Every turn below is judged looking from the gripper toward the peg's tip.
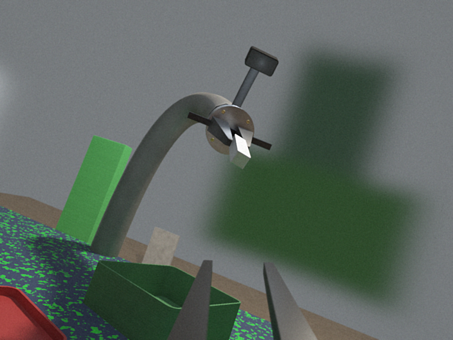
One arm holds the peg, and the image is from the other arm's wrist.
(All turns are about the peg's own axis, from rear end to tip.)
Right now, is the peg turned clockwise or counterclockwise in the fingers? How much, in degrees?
counterclockwise, 10°
